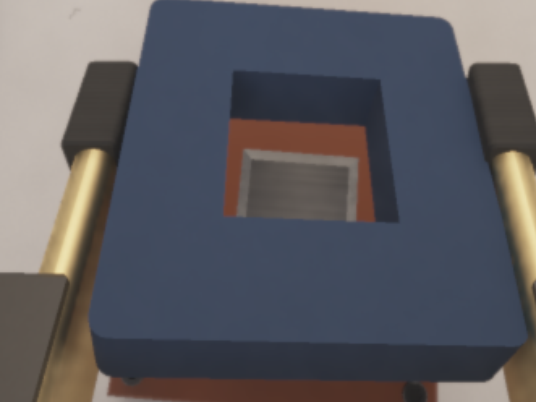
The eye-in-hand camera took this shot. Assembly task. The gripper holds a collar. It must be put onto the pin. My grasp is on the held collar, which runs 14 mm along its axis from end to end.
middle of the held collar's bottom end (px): [298, 187]
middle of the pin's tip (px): [296, 215]
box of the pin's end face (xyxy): [240, 159, 348, 276]
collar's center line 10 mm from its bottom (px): [306, 155]

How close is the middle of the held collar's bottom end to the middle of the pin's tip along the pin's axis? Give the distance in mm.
Hard to tell from nearly end-on: about 11 to 27 mm. A look from the side would help.
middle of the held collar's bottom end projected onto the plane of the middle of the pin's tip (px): [298, 192]
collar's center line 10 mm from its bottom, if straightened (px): [298, 184]
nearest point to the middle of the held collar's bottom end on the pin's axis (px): [296, 214]

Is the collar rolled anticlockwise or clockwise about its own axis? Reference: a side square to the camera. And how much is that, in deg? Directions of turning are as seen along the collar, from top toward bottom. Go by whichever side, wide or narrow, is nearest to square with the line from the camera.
14° anticlockwise

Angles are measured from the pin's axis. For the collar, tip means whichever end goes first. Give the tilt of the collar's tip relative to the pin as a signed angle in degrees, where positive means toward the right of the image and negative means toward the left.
-7°

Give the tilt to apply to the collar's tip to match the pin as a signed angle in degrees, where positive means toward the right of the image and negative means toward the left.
+7°

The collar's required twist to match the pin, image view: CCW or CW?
CW

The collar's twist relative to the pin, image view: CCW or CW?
CCW

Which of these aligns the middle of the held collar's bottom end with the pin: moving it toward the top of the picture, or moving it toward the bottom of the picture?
down

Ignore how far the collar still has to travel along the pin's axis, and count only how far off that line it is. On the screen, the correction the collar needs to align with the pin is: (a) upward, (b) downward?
(b) downward

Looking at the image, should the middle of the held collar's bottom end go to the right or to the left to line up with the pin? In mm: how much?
0.3 mm left

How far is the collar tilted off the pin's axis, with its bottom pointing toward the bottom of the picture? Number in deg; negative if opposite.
26

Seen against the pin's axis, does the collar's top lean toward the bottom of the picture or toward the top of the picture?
up
